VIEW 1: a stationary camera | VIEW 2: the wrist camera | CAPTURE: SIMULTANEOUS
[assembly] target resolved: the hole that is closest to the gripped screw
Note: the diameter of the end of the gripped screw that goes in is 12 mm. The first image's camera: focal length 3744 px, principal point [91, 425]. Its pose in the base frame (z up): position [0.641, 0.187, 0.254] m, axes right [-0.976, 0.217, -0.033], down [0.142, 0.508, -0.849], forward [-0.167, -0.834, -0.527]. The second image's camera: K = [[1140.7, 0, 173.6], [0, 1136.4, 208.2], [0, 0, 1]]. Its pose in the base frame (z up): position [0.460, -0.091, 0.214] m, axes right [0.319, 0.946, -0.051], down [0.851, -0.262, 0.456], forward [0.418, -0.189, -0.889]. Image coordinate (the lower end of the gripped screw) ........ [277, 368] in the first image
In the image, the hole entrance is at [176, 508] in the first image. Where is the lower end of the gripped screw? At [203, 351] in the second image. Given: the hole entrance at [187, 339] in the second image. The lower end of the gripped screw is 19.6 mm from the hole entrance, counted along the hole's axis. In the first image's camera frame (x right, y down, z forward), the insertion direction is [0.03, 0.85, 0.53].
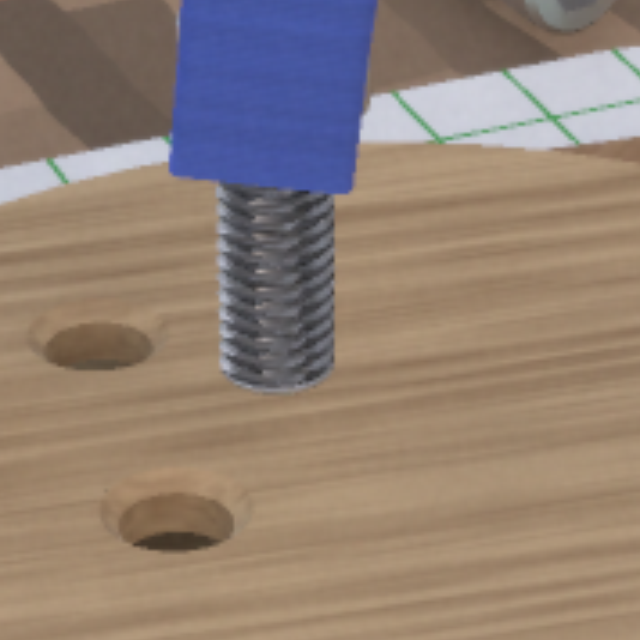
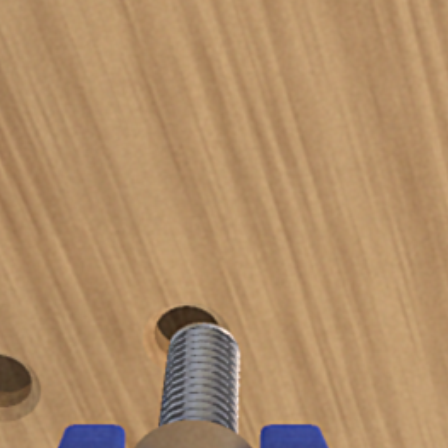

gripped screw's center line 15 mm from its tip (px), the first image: [276, 237]
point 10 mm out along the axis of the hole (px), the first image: [174, 427]
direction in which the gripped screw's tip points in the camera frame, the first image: [0.03, 0.86, 0.51]
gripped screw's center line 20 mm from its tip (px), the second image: [197, 428]
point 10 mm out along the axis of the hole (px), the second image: [184, 371]
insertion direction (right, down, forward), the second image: [0.05, -0.46, 0.89]
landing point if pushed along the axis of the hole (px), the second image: [207, 288]
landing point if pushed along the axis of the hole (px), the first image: [278, 530]
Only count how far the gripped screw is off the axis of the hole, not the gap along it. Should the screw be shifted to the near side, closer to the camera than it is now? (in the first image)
No
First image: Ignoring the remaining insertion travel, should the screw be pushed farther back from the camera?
Yes.
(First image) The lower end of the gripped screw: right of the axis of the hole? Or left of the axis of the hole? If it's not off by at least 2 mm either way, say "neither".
right
